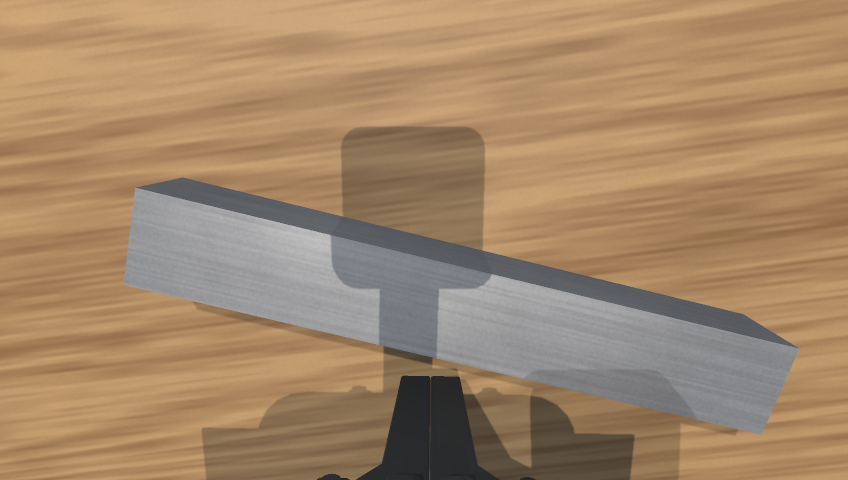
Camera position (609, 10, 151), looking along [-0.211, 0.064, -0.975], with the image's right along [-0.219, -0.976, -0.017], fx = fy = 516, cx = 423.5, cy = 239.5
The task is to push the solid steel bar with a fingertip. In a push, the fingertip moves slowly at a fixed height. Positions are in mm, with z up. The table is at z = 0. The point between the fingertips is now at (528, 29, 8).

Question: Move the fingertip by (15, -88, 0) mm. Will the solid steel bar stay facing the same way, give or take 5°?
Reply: No.
